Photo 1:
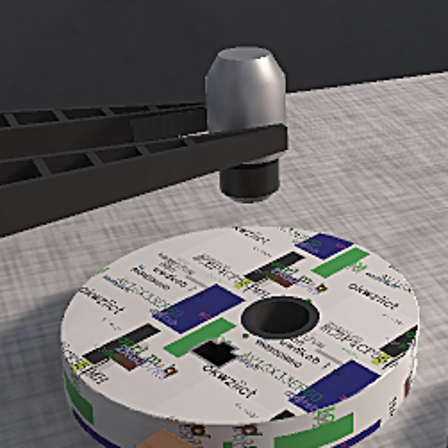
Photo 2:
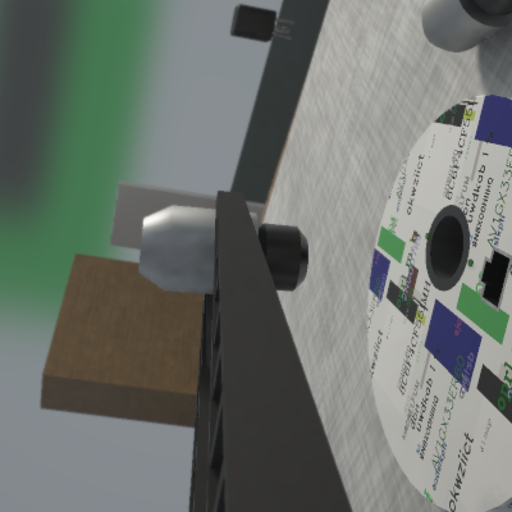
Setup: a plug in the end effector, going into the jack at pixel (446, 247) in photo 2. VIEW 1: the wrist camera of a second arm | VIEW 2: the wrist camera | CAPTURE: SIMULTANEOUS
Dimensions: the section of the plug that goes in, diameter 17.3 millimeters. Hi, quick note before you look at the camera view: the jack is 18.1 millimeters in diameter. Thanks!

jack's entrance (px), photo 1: (280, 317)
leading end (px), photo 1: (250, 195)
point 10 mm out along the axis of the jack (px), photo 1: (280, 289)
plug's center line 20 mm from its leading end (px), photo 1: (247, 131)
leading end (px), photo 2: (303, 259)
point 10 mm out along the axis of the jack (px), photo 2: (412, 242)
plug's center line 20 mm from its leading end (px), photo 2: (228, 252)
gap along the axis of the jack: 40.2 mm
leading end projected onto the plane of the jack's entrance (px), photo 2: (445, 281)
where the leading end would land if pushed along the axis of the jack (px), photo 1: (252, 311)
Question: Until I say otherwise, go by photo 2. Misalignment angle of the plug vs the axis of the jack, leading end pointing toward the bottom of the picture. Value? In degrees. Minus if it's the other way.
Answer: -4
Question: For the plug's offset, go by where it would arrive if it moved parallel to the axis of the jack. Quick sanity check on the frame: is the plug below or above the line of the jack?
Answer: Below
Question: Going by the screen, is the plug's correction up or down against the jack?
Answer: The correction is up on the screen.
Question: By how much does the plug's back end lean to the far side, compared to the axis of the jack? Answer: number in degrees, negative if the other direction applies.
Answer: +3
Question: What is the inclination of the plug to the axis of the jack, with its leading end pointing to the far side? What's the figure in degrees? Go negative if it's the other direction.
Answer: -3
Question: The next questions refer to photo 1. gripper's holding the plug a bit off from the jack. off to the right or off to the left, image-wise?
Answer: to the left
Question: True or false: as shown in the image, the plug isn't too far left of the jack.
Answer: False
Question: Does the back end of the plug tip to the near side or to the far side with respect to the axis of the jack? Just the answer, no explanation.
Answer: far side
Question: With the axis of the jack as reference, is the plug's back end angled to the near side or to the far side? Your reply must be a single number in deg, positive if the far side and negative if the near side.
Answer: +4
